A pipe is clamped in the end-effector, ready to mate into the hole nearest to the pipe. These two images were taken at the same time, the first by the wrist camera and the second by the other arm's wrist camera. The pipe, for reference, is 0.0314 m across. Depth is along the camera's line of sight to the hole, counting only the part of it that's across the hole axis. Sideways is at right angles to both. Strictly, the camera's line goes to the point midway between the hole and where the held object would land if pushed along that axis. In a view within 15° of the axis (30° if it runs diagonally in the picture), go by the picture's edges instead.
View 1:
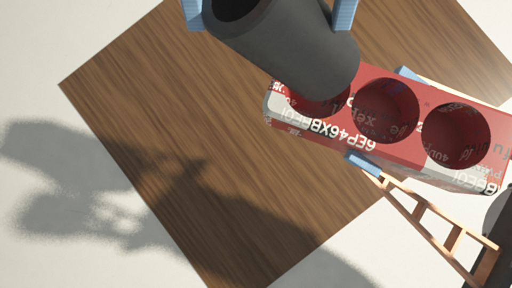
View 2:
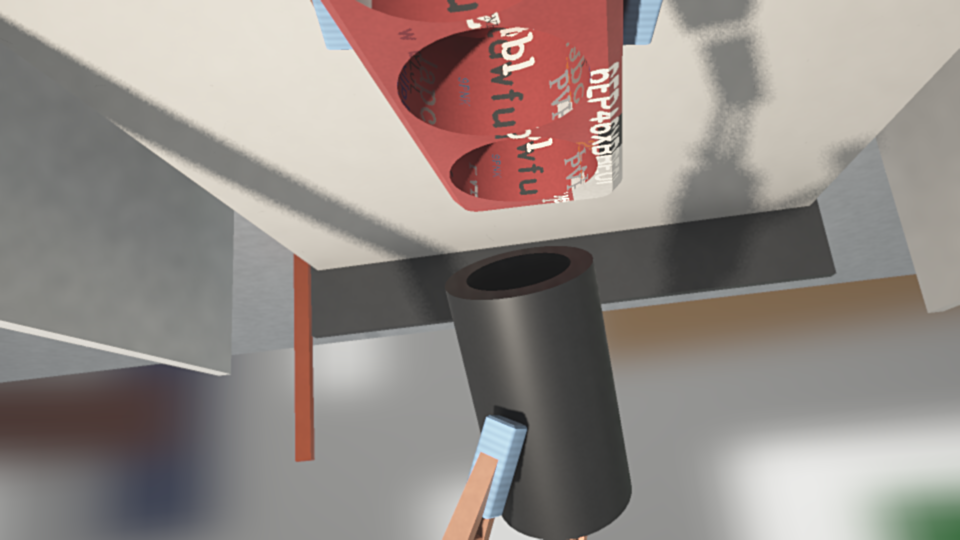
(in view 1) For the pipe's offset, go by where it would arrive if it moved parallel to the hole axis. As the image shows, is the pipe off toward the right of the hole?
No
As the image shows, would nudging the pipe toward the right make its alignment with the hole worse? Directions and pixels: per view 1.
No
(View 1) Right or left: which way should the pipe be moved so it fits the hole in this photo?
right
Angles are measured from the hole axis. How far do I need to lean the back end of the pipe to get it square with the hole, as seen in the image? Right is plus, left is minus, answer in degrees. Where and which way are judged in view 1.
34°
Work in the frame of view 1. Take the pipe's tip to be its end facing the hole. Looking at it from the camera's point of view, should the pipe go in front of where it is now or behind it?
front
